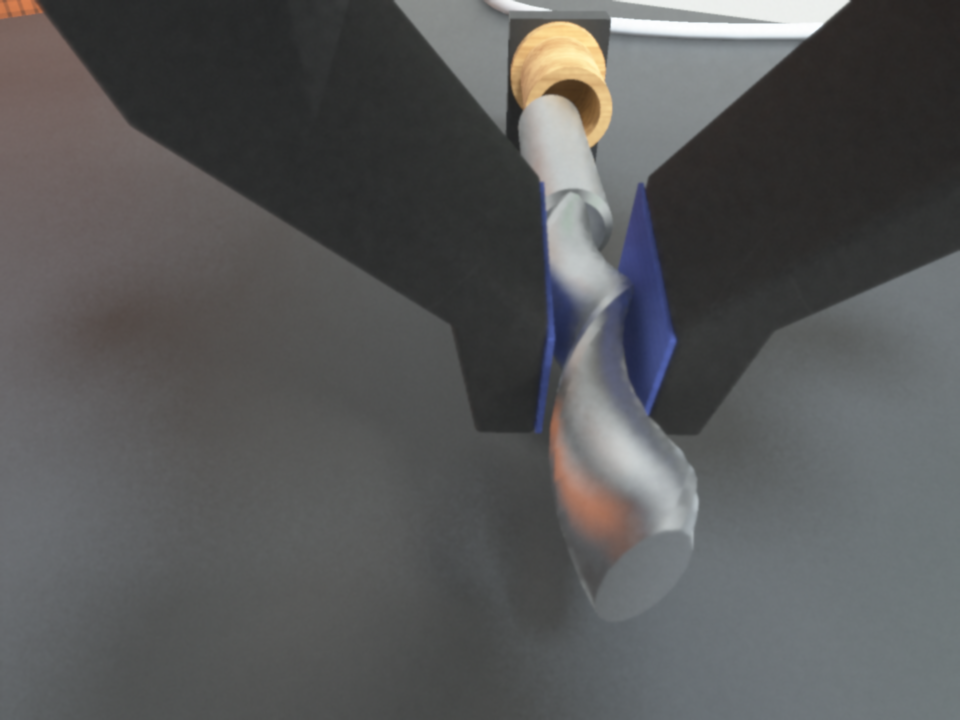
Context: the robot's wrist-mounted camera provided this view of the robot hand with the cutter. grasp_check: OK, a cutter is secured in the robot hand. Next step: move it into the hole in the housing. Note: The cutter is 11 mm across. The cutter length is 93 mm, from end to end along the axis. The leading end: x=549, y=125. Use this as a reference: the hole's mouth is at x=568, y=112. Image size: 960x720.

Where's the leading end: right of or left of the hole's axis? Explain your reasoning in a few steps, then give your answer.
Leading end at x=549, y=125, hole at x=568, y=112
Gap along the axis ≈ 4.6 mm
Pushed straight in, it lands at x=547, y=116
Its miss has a component of 21.4 px left
Scale that way ≈ 5.58 px/mm
Offset = 21.4 / 5.58 = 3.8 mm
Answer: left
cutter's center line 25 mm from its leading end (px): x=560, y=180
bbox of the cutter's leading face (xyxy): [524, 99, 573, 149]
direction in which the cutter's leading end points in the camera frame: [0.02, -0.61, 0.79]
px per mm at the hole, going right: 5.6
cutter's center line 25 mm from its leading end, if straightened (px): x=560, y=180
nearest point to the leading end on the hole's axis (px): x=570, y=120
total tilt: 0°
